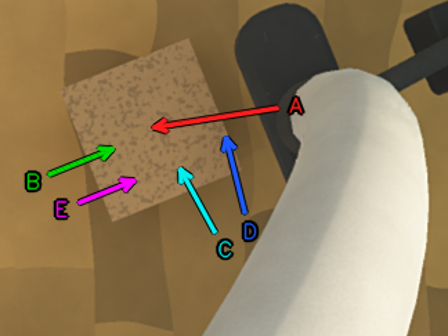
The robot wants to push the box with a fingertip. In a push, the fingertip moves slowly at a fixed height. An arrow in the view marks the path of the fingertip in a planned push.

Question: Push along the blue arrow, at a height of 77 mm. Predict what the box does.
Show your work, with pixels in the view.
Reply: The push goes from (244, 212) to (226, 138).
In the view, it goes mostly up.
The center of mass is at (149, 132).
The push's line passes right of the center of mass.
Pushing up, right of the center of mass, turns it counterclockwise.
Answer: It slides, and turns counterclockwise by about 20° (seen from above).
